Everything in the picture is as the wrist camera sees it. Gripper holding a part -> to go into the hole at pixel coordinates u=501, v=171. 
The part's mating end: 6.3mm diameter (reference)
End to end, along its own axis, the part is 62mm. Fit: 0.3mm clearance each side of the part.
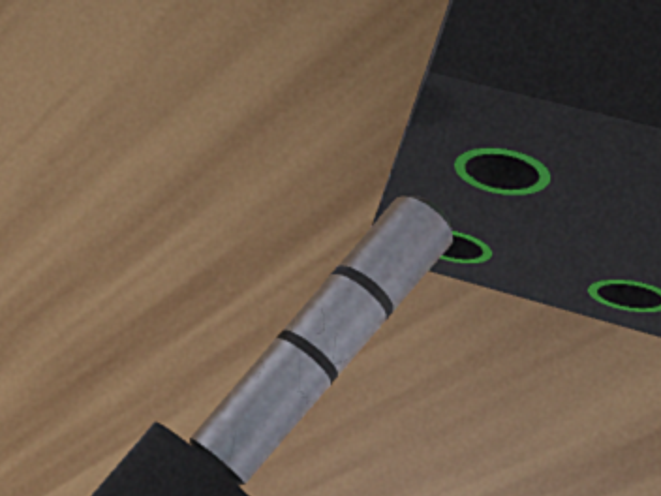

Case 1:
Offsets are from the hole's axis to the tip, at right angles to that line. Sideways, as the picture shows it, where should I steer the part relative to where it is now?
Further right

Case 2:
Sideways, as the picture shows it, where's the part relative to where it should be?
Too far left

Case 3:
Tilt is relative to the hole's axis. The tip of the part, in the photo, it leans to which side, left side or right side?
right

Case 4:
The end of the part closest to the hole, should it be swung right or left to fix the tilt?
It should be swung left.

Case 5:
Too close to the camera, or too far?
Too close.

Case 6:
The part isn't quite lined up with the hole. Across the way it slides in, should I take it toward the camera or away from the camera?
away

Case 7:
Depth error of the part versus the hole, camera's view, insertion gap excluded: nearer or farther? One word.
nearer
